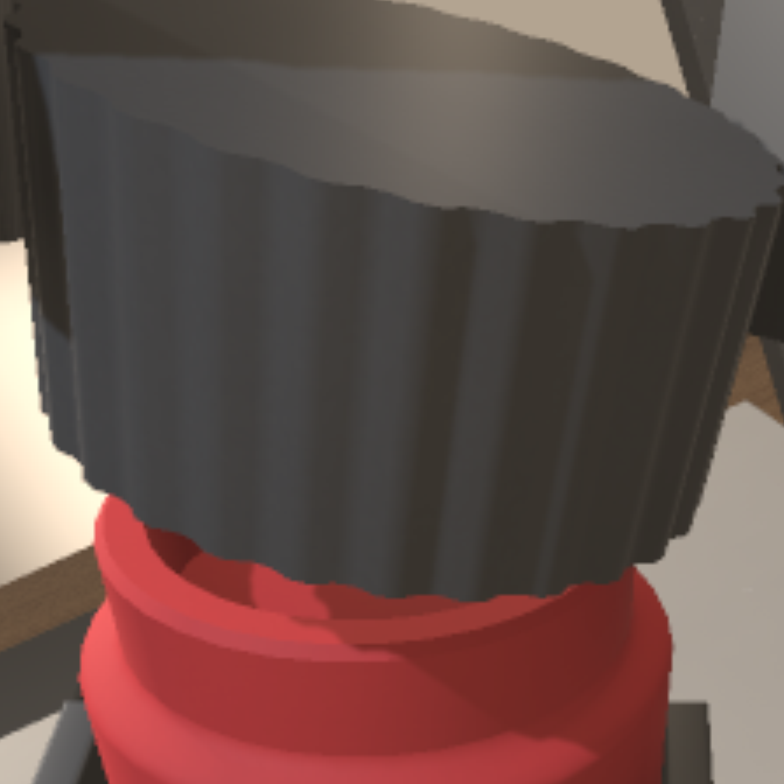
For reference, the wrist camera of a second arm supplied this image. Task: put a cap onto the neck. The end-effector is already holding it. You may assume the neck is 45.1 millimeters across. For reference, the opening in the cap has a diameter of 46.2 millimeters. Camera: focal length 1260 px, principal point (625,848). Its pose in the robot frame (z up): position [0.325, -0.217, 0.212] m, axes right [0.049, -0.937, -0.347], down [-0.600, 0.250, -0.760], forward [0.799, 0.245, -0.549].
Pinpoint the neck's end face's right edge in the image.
(622,488)
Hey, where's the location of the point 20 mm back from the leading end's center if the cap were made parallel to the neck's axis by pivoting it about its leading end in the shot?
(367,141)
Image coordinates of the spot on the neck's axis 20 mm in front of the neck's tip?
(347,250)
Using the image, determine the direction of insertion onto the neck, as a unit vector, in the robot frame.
[0.11, 0.39, -0.91]
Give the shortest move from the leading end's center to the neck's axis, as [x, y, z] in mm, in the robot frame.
[2.7, 2.4, 1.4]
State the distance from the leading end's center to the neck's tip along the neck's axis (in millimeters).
8.1 mm
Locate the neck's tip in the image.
(372,499)
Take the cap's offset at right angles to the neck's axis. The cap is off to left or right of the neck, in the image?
Right
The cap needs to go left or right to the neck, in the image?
Left
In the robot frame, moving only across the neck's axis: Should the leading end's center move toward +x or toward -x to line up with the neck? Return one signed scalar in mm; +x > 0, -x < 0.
2.7
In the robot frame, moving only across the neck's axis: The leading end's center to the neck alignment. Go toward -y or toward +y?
+y
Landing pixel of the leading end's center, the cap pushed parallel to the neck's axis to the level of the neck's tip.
(398,517)
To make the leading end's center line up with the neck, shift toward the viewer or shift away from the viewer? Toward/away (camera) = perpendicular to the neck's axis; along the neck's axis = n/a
away
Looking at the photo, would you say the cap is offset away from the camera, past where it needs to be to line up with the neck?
No
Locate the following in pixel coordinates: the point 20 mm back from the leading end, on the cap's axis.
(417,147)
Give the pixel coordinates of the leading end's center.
(391,424)
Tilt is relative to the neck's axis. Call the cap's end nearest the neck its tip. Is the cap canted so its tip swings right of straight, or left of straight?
Left
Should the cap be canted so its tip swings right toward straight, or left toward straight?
Right
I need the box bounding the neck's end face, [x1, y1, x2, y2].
[102, 392, 626, 644]
